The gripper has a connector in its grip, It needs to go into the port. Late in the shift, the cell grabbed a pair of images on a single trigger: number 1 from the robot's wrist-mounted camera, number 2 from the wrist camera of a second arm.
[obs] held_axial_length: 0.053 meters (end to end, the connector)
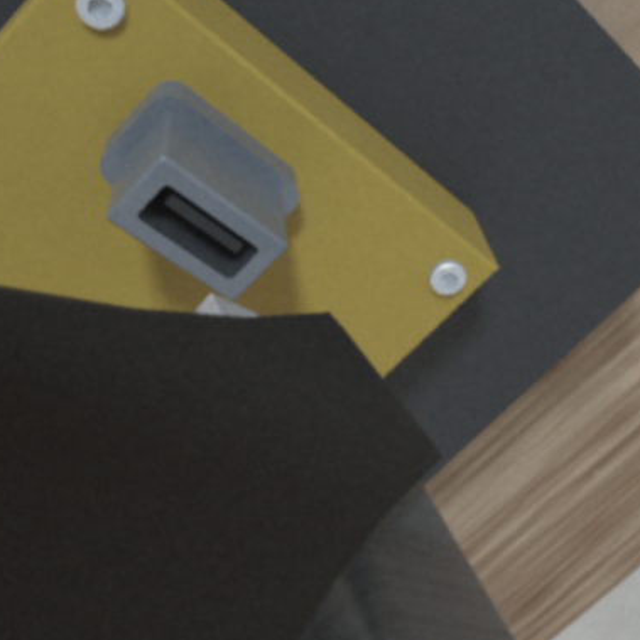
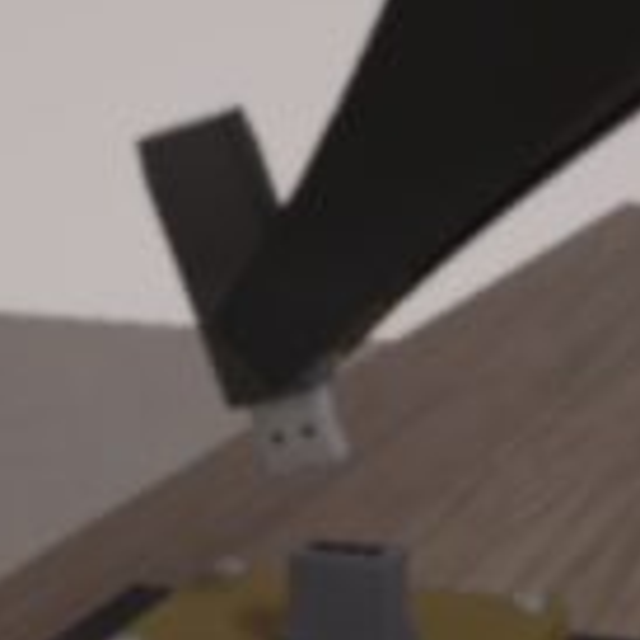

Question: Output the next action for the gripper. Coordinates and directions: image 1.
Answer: Tilt the connector's tail end 17° to the left and 6° nearer to the camera, pivoting on its tip. Move the connector 4.5 mm to the left and 3.9 mm nearer to the camera. Then slide it straight in.
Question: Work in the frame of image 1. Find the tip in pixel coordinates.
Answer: (242, 329)
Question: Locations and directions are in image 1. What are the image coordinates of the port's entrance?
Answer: (199, 233)
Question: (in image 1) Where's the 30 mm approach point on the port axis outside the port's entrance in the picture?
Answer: (189, 404)
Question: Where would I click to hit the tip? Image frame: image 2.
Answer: (310, 464)
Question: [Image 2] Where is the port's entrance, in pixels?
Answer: (347, 549)
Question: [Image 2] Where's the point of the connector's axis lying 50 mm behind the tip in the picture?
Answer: (195, 144)
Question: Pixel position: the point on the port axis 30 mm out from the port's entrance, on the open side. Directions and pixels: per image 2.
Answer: (342, 358)
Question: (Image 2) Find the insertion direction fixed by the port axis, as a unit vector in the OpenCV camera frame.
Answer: [0.00, 0.92, 0.40]
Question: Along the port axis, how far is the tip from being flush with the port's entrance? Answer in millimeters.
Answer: 13.0 mm
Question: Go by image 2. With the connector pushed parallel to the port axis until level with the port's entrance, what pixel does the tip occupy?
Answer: (312, 545)
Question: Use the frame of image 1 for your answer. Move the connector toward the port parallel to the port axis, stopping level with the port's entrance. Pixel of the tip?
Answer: (241, 265)
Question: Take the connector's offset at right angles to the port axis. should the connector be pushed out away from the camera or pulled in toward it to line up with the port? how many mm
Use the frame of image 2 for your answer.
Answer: pulled in toward the camera, 2.4 mm
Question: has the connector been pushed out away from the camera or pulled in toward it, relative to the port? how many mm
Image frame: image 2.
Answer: pushed out away from the camera, 2.4 mm
